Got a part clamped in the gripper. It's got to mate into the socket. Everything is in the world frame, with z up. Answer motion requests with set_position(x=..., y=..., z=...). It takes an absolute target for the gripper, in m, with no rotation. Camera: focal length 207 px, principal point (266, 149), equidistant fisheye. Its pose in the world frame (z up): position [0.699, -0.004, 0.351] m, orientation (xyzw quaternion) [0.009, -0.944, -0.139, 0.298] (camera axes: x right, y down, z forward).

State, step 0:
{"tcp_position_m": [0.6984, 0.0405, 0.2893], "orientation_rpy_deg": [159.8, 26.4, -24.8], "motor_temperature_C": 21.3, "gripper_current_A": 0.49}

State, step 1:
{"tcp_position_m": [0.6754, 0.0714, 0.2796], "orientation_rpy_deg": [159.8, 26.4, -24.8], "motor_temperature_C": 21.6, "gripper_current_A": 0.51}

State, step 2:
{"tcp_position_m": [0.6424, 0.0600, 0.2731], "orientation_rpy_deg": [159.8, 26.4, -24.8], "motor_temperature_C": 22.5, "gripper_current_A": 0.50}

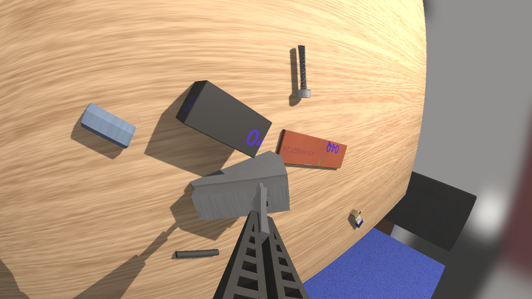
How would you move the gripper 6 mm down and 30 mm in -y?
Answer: set_position(x=0.6424, y=0.0300, z=0.2671)

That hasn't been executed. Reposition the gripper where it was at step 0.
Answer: set_position(x=0.6984, y=0.0405, z=0.2893)

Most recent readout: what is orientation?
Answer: [159.8, 26.4, -24.8]
